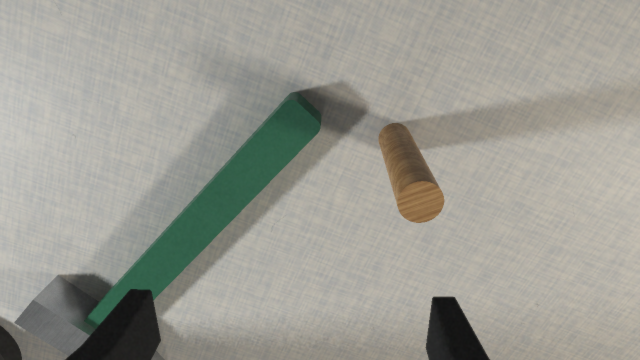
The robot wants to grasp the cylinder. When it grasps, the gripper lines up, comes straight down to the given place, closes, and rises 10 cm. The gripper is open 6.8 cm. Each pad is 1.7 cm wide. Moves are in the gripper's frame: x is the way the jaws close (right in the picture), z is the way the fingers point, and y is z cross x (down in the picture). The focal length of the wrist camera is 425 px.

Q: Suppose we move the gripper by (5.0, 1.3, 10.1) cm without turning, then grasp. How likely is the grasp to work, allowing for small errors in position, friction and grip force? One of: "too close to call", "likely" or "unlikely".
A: too close to call

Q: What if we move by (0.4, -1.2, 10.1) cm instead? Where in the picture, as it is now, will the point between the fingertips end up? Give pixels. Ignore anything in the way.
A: (320, 146)
